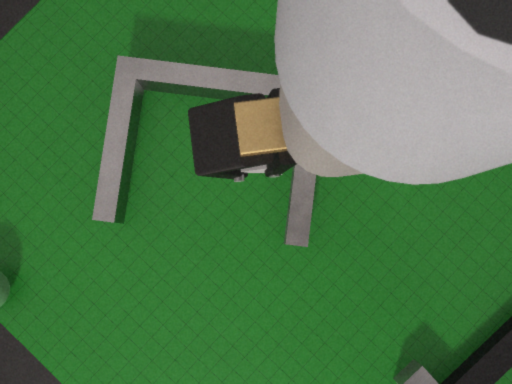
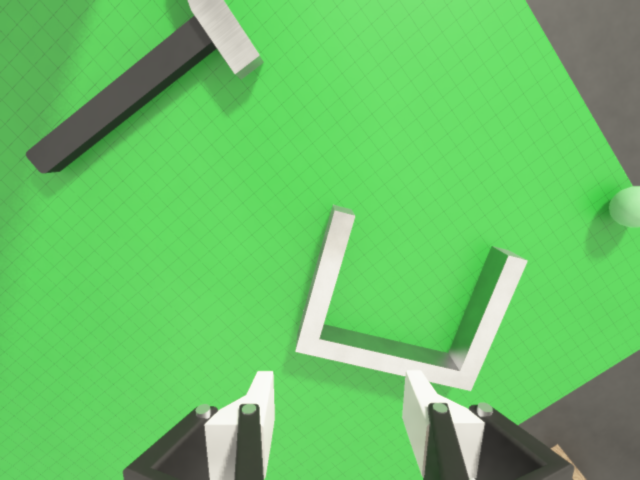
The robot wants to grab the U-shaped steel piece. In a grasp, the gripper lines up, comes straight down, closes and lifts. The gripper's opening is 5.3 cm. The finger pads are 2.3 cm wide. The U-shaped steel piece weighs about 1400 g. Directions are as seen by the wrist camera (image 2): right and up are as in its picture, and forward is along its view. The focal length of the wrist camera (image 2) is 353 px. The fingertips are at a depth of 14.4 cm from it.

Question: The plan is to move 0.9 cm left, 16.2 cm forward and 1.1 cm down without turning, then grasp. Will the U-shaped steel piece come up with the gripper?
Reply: No.

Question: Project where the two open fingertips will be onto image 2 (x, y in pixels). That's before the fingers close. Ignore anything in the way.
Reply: [287, 325] and [348, 325]

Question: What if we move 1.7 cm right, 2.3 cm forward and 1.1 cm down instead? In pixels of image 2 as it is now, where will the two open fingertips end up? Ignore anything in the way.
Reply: [316, 398] and [427, 397]
